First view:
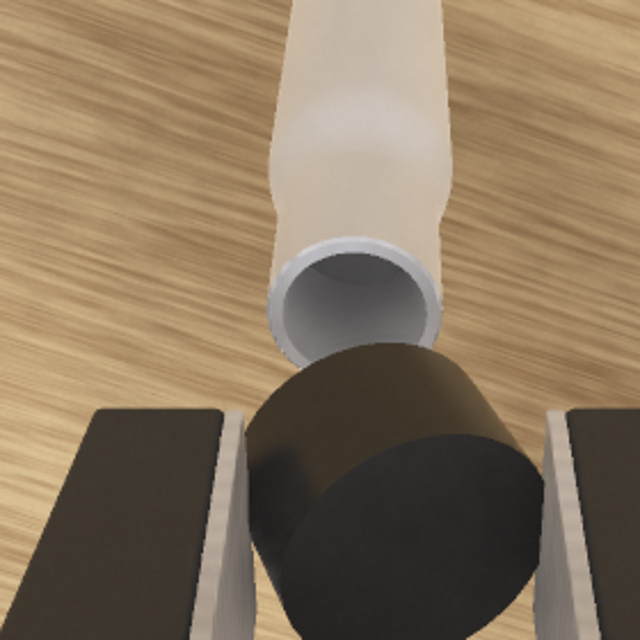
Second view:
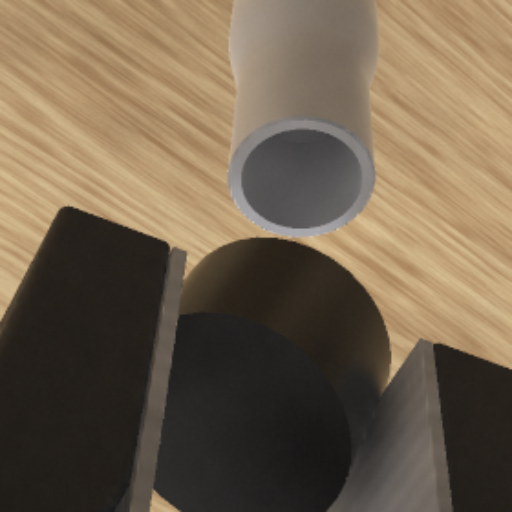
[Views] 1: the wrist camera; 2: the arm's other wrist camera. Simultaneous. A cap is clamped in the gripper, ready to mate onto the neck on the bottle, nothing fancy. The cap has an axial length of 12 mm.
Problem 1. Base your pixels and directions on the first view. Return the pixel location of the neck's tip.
(354, 315)

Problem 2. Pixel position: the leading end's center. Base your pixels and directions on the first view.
(360, 455)

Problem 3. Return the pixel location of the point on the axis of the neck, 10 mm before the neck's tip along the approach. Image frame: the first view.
(352, 381)

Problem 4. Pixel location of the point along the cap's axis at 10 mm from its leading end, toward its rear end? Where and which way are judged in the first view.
(409, 537)

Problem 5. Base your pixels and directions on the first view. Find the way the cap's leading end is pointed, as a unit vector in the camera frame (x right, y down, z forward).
[-0.35, -0.53, 0.77]

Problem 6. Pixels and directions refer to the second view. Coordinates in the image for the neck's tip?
(301, 179)

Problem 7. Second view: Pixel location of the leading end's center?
(282, 339)

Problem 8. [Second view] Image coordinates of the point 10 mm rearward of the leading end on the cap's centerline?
(239, 410)

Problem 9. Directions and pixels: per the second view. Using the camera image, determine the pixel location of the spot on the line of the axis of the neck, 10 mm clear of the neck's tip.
(300, 243)

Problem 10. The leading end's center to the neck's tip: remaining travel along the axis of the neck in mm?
21.6 mm

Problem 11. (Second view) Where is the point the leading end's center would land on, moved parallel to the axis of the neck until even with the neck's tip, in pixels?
(287, 186)

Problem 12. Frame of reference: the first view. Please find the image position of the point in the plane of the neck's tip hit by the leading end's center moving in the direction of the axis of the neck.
(365, 301)

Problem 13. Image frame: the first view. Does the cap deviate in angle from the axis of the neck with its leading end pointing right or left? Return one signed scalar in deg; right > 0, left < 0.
-21

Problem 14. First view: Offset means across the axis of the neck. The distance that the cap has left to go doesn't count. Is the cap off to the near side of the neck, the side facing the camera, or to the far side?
near

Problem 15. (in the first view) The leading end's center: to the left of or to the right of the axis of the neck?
Right

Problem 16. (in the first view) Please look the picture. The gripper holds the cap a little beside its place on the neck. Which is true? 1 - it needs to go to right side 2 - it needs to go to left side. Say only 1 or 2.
2
